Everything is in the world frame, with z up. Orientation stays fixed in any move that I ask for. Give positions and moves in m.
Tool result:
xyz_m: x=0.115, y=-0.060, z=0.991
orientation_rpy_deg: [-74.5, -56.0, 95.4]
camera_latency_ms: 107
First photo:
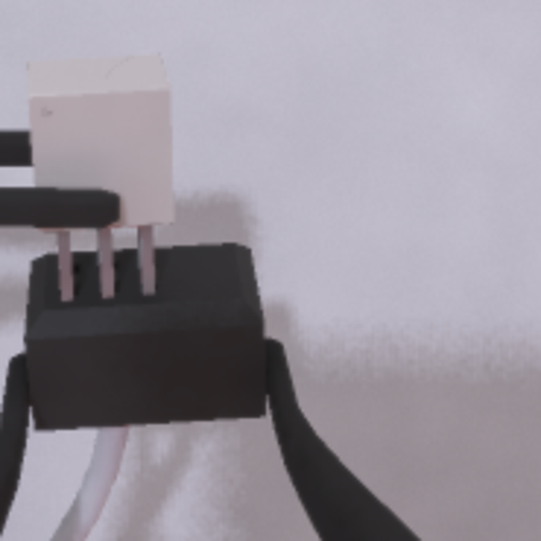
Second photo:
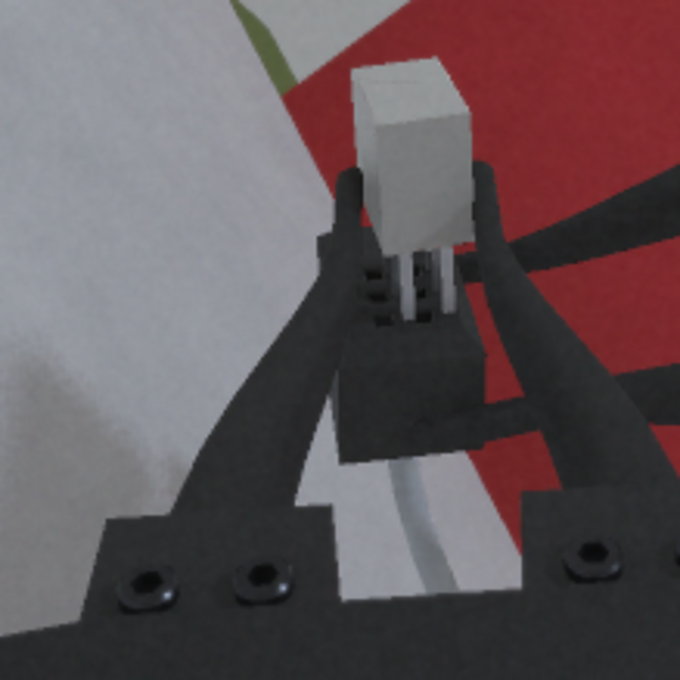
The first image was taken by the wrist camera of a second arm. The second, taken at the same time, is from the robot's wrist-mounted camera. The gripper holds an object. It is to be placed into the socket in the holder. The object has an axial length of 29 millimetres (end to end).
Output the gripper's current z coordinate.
0.991 m
